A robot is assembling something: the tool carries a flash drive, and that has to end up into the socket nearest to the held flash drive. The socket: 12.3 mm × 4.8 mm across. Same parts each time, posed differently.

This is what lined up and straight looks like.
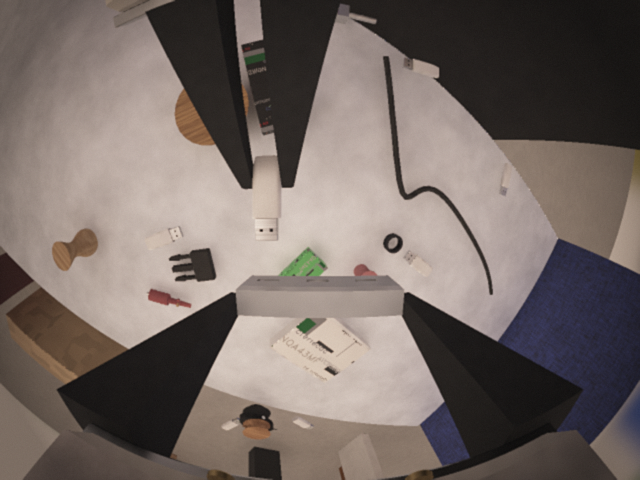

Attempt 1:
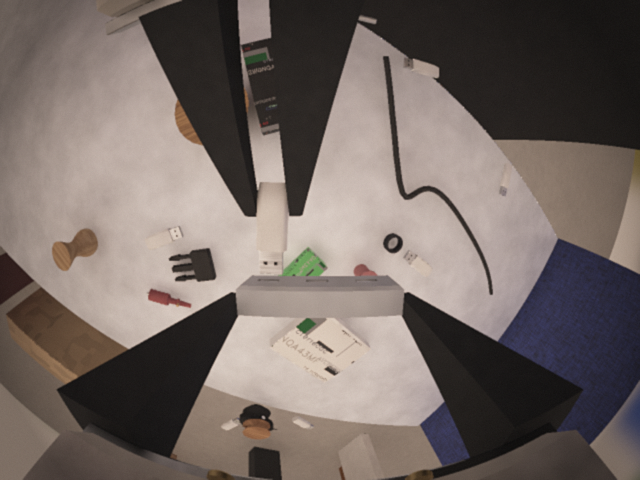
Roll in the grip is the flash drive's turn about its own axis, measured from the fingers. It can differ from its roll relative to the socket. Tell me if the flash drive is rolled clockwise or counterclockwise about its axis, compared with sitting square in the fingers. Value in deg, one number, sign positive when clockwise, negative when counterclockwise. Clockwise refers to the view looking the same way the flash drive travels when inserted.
-0.3

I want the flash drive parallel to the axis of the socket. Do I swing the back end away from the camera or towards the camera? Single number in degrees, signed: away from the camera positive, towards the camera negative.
5.3

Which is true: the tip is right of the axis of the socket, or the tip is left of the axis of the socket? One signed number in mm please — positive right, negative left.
1.8
